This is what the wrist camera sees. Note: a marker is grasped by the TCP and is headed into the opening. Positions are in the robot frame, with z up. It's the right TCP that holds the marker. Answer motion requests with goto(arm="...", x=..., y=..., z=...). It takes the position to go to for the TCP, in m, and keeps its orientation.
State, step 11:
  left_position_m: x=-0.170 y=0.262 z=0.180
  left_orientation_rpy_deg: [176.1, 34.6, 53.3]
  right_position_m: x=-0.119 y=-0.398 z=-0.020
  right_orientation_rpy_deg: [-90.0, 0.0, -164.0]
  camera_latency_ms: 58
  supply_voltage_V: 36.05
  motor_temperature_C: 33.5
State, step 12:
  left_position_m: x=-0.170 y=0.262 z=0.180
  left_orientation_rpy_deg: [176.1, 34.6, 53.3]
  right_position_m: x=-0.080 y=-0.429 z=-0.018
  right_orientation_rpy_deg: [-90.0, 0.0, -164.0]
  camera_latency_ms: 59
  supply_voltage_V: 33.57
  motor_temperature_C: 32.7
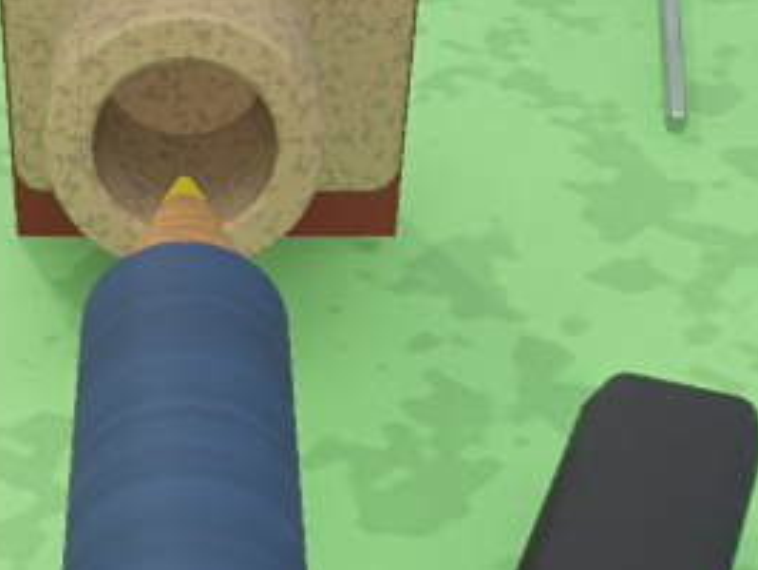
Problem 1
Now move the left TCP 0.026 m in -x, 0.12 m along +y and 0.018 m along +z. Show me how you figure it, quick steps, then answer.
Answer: Now at x=-0.170 y=0.262 z=0.180
Move by x=-0.026 y=0.120 z=0.018
x: -0.170 - 0.026 = -0.196
y: 0.262 + 0.120 = 0.382
z: 0.180 + 0.018 = 0.198
Final answer: goto(arm="left", x=-0.196, y=0.382, z=0.198)
